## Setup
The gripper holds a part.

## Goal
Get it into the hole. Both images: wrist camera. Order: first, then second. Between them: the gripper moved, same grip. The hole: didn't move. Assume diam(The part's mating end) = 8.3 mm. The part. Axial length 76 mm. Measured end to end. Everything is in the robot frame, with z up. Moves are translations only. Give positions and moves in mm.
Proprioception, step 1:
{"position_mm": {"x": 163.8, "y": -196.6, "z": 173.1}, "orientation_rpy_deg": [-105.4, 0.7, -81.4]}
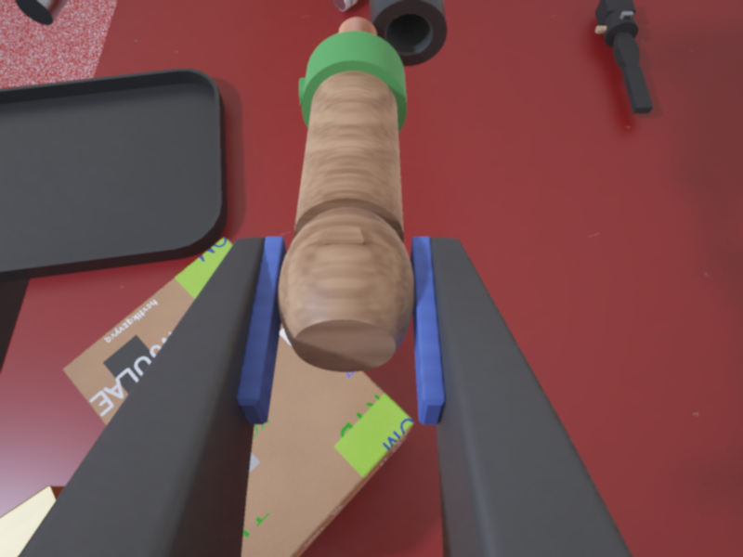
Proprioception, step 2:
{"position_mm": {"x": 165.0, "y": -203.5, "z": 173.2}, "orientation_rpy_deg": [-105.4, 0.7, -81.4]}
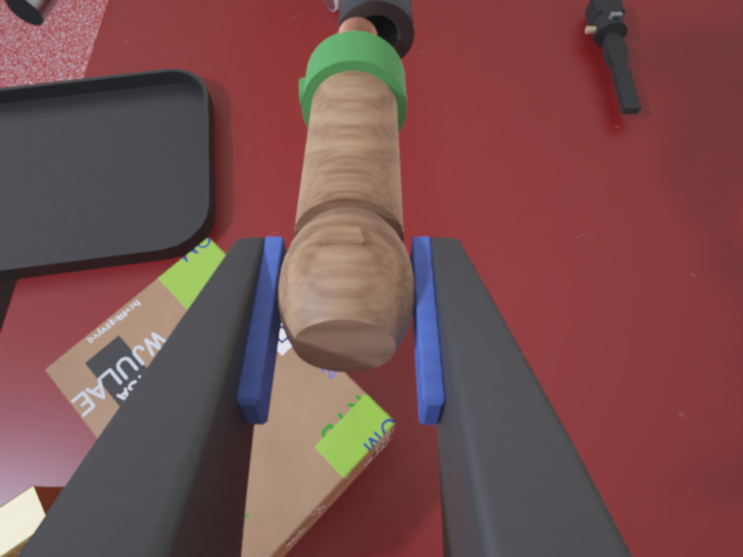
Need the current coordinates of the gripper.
{"x": 165.0, "y": -203.5, "z": 173.2}

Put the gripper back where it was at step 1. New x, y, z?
{"x": 163.8, "y": -196.6, "z": 173.1}
